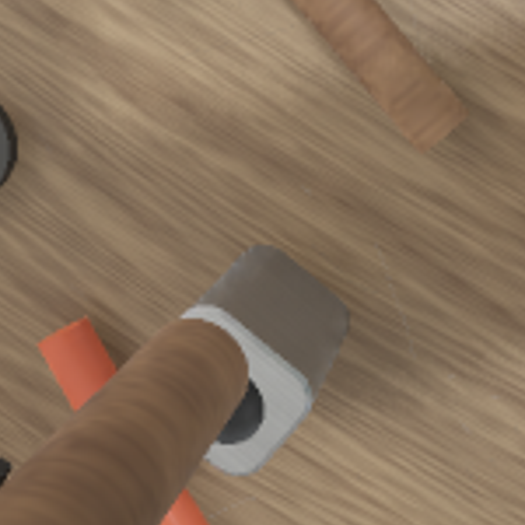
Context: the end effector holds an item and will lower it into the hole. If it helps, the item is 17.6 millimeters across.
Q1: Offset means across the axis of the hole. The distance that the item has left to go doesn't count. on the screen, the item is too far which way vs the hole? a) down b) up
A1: b
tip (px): (196, 369)
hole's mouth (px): (224, 406)
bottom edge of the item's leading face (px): (198, 420)
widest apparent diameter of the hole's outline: 82 px
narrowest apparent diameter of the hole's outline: 73 px
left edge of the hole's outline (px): (184, 404)
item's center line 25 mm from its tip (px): (155, 419)
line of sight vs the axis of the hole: 23°
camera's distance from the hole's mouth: 31.1 cm
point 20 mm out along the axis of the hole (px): (204, 435)
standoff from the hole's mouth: 87.1 mm
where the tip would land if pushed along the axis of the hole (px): (287, 257)
